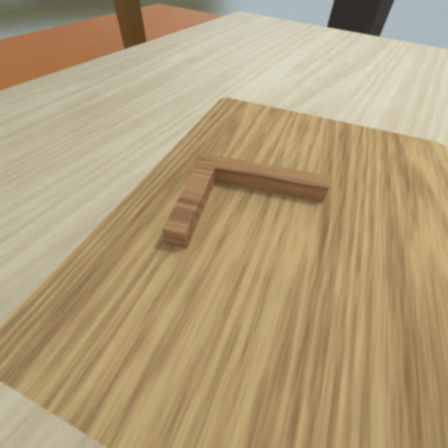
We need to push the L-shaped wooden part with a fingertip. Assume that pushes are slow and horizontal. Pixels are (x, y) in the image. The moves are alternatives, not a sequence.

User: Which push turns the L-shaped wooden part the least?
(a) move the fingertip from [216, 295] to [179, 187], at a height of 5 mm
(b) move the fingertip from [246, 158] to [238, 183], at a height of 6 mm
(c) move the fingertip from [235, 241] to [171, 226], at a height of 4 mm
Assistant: (b)

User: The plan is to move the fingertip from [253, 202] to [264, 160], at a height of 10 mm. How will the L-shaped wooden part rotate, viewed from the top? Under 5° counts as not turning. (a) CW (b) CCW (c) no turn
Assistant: b

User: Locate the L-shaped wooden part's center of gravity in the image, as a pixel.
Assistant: [234, 187]

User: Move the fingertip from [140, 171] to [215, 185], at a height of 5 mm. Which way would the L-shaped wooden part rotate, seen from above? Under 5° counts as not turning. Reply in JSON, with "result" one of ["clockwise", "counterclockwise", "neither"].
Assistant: {"result": "neither"}

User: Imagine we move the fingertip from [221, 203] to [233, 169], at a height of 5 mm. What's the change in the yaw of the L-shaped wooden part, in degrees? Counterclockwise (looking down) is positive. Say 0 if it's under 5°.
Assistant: -15

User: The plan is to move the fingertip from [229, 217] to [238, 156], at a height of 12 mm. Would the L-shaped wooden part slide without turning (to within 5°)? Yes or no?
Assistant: Yes

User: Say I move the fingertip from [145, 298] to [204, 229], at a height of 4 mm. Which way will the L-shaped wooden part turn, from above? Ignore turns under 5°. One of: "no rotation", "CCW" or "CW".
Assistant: no rotation

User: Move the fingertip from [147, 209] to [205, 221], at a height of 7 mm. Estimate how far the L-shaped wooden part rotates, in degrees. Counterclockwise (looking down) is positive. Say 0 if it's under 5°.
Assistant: 20

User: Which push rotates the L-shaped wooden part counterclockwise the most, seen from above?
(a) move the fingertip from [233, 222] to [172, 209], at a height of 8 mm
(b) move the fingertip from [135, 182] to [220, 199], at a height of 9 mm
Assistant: (b)

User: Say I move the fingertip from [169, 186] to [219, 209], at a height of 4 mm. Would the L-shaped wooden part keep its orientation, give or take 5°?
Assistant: No.
